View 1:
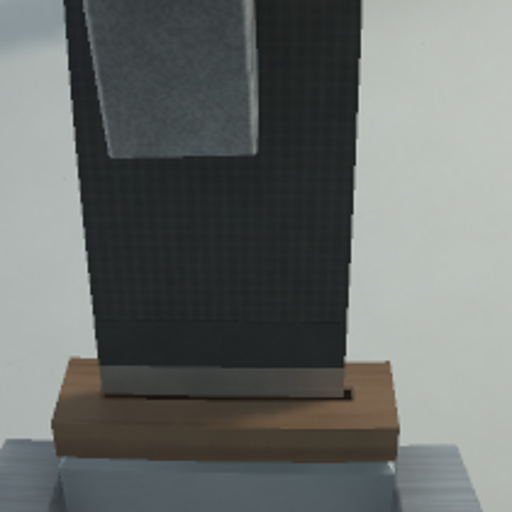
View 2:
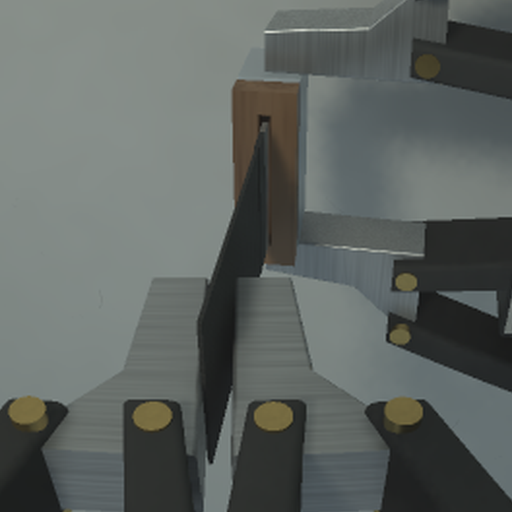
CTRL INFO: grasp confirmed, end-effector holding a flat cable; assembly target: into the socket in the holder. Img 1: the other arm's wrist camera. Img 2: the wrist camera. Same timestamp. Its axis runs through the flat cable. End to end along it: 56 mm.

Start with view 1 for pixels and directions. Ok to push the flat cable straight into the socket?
Yes. It's lined up and straight, so guide it straight in.
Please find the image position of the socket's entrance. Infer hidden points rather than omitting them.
[226, 392]
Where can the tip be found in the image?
[222, 393]
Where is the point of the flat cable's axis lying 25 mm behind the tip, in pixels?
[215, 191]
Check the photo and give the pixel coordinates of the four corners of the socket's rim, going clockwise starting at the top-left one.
[103, 384], [351, 387], [352, 399], [101, 396]
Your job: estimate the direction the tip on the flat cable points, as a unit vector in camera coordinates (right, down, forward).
[-0.01, 0.87, 0.49]
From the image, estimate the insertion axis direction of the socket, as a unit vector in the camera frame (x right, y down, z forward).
[-0.01, 0.87, 0.49]
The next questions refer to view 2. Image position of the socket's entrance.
[264, 183]
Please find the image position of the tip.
[265, 185]
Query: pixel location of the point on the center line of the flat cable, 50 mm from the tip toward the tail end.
[213, 370]
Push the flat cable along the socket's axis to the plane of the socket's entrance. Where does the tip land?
[265, 185]
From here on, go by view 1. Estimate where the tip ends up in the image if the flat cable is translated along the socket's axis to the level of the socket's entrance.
[222, 394]
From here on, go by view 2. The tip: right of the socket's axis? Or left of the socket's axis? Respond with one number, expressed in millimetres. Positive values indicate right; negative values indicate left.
+0.3
